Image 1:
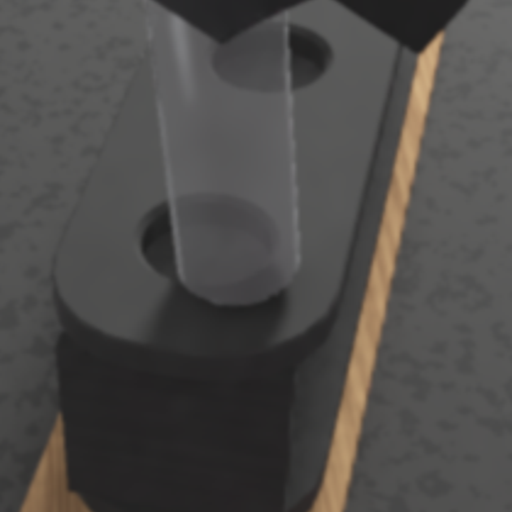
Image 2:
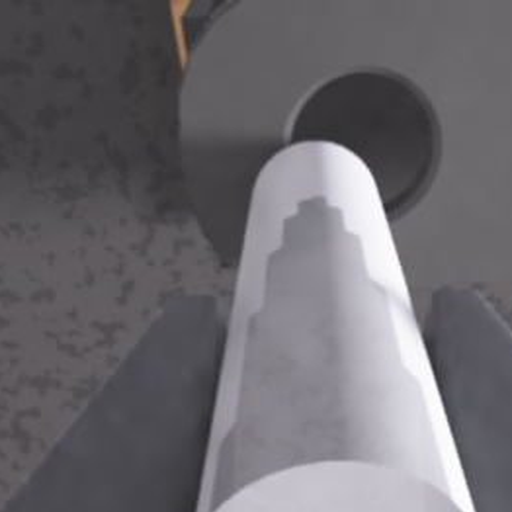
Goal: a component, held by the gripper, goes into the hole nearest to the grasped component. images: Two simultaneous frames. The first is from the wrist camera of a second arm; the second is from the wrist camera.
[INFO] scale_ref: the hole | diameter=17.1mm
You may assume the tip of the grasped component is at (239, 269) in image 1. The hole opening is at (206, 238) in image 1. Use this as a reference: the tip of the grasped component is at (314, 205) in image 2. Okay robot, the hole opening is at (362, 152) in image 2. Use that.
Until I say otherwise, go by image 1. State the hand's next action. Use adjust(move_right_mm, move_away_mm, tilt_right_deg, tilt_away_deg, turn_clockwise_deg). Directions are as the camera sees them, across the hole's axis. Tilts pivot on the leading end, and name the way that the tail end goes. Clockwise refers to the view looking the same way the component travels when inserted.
adjust(-4.2, 7.1, 5, -1, 0)
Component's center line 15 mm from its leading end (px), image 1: (230, 172)
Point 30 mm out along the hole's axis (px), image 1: (207, 36)
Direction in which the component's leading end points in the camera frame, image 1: [0.13, 0.71, 0.69]
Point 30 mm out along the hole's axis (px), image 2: (384, 256)
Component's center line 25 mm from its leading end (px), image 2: (318, 275)
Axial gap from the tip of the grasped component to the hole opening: 1 mm
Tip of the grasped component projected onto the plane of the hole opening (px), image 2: (314, 202)
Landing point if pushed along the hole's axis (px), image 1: (238, 274)
